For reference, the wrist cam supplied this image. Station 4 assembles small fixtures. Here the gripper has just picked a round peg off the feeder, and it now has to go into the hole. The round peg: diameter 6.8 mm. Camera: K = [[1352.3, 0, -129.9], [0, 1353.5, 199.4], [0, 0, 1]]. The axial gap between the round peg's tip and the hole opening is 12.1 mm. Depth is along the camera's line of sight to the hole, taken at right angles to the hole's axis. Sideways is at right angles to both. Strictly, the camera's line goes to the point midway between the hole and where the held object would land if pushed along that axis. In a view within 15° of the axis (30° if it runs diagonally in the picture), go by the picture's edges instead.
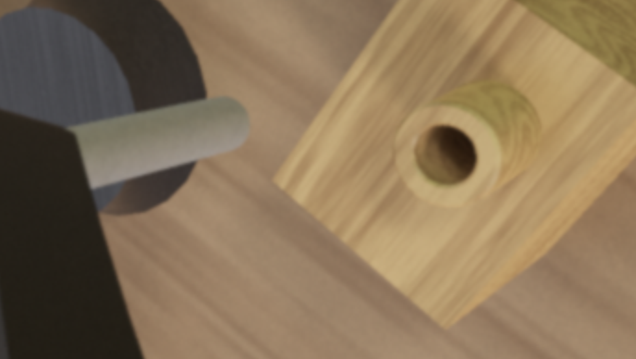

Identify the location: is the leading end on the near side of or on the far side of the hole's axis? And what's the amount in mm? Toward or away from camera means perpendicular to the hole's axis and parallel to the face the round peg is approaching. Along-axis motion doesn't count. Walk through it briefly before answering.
Leading end at [226, 123], hole at [443, 155]
Gap along the axis ≈ 12.1 mm
Pushed straight in, it lands at [276, 102]
Its miss has a component of 123.0 px to the far side
Scale that way ≈ 7.36 px/mm
Offset = 123.0 / 7.36 = 16.7 mm
=> 16.7 mm to the far side
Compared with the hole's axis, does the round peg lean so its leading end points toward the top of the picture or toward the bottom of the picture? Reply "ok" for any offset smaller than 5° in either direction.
ok
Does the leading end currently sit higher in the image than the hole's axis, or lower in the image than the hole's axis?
higher
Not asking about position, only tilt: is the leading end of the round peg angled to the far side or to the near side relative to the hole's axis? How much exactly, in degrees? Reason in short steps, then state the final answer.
Leading end at [226, 123]
30 mm back along its center line: [100, 153]
If it were straight, that would be at [79, 185]
The difference has a component of 30.8 px to the near side
At about 7.16 px/mm, that's 30.8 / 7.16 = 4.3 mm
Its tail end leans asin(4.3 / 30) = 8° that way, so its leading end points to the far side
=> 8° to the far side
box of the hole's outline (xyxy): [413, 125, 475, 186]
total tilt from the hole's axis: 9°
